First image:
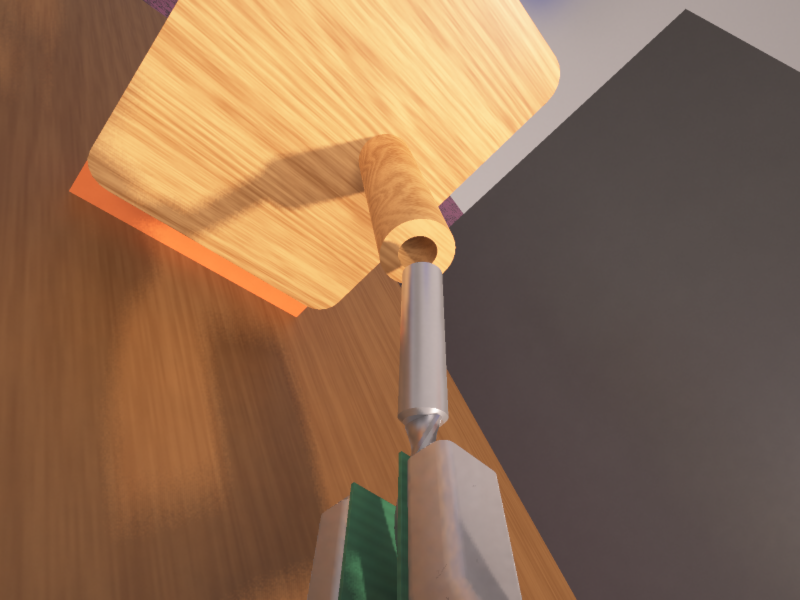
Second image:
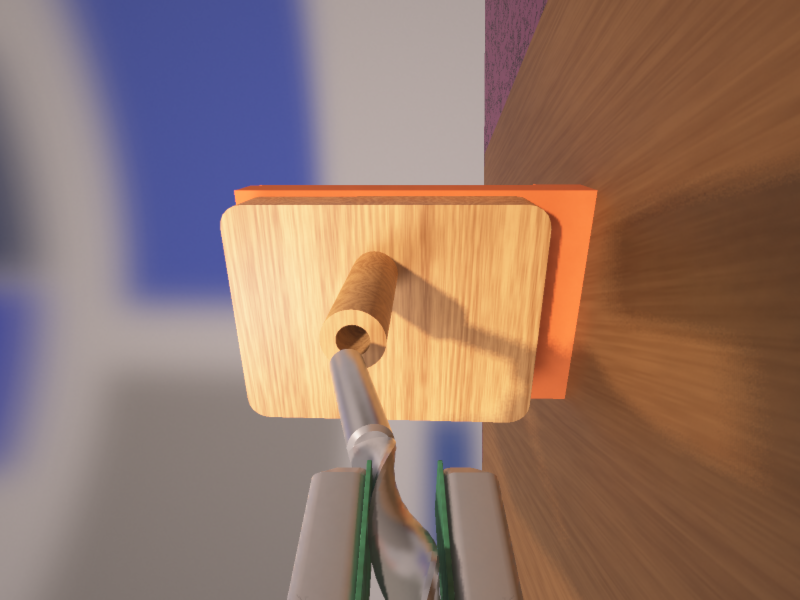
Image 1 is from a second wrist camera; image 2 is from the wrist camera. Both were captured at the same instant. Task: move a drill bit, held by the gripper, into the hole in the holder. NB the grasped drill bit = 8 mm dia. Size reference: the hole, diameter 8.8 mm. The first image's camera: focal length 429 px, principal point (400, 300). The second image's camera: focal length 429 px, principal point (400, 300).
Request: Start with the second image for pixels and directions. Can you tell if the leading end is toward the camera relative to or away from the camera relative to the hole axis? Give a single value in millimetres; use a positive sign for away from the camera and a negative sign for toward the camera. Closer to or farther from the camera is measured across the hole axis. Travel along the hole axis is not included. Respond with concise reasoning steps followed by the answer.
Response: The second image: leading end at (346, 363), hole at (352, 340)
The first image: leading end at (422, 272), hole at (417, 253)
Let g be the gap along the axis, d the offset away from the second image's camera, and s the offset to the right in the second image
s ≈ 0.2 mm
In the second image it looks 5.3 mm out along the axis: 0.47 g + 0.88 d = 5.3
In the first image it looks 3.8 mm out along the axis: 0.57 g - 0.81 d + 0.12 s = 3.8
Solving: g = 8.6 mm, d = 1.4 mm
=> 1.4
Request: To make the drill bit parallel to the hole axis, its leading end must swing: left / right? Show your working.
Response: Leading end at (346, 363)
50 mm back along its center line: (401, 545)
If it were straight, that would be at (279, 570)
The difference has a component of 108.3 px right
At about 8.14 px/mm, that's 108.3 / 8.14 = 13.3 mm
Its rear end leans asin(13.3 / 50) = 15° that way, so its leading end points left
=> right
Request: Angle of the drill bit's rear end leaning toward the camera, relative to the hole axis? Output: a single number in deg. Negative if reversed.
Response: 8
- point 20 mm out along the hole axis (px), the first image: (438, 312)
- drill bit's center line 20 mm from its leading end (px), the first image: (422, 360)
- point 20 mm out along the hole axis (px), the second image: (338, 385)
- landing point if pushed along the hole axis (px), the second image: (352, 345)
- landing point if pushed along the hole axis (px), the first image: (414, 249)
